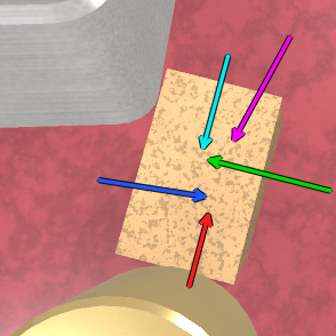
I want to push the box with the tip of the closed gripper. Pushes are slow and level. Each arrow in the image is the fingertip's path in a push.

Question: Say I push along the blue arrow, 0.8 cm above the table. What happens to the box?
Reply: It slides, and turns counterclockwise by about 15° (seen from above).

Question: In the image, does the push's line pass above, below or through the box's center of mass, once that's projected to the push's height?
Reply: Below it

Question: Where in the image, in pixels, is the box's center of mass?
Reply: (214, 177)

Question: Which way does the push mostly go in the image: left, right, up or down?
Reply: right
